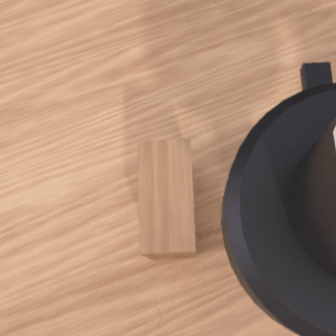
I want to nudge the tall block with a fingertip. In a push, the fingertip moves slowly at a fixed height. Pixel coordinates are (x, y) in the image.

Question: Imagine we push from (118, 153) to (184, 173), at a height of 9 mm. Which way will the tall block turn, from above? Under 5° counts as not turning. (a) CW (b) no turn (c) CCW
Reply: a
